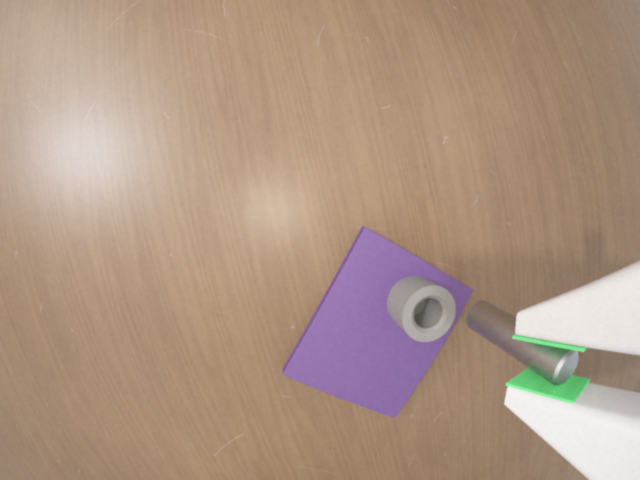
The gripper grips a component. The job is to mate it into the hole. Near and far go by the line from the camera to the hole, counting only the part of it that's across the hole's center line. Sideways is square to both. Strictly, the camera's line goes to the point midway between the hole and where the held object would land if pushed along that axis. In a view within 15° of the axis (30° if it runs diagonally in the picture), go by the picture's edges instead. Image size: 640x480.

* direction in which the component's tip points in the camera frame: [-0.24, -0.19, 0.95]
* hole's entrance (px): [429, 314]
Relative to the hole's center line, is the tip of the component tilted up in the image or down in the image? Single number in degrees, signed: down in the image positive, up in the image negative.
-1
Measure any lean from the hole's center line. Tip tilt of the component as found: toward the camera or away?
As found, the tip is tilted 10° toward the camera.
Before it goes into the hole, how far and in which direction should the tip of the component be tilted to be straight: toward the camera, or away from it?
10° away from the camera
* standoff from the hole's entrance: 6.7 mm
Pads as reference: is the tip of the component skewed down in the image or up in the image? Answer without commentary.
up
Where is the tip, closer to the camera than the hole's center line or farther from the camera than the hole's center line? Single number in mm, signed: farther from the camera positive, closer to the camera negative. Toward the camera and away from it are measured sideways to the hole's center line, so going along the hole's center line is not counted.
11.9
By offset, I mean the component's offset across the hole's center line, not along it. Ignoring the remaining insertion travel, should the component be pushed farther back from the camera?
No.
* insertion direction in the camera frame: [-0.10, -0.09, 0.99]
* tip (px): [477, 314]
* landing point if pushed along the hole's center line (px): [467, 308]
